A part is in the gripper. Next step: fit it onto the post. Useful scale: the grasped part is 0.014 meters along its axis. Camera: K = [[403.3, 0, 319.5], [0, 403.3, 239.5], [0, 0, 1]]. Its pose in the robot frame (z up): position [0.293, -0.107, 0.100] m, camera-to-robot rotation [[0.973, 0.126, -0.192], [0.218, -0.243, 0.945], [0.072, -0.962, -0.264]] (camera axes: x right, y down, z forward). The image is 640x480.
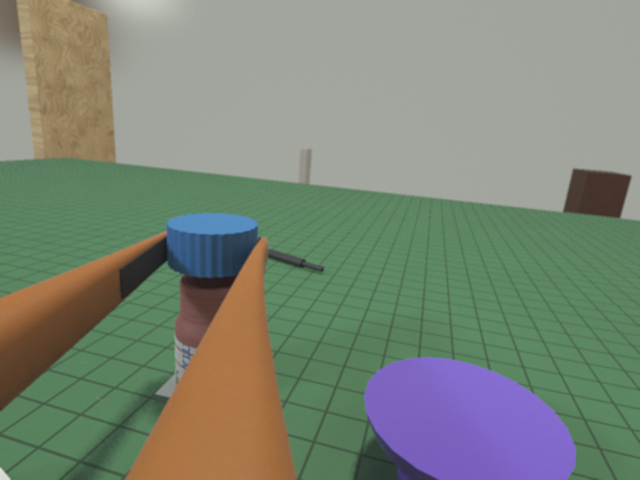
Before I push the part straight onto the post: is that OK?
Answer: Yes. It's lined up and straight, so push it straight on.

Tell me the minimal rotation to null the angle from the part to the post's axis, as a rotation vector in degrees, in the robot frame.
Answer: [0, 0, 0]

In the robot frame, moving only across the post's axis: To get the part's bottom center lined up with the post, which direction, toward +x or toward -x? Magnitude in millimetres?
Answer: 0.3 mm +x

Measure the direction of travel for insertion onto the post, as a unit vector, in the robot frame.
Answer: [0.00, 0.00, -1.00]
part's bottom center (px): (213, 262)
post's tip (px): (214, 278)
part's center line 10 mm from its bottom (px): (213, 235)
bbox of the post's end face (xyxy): [181, 267, 246, 290]
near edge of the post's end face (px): (214, 290)
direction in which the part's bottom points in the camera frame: [-0.07, 0.96, 0.27]

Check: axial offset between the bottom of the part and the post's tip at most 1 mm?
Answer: no
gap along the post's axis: 6.1 mm
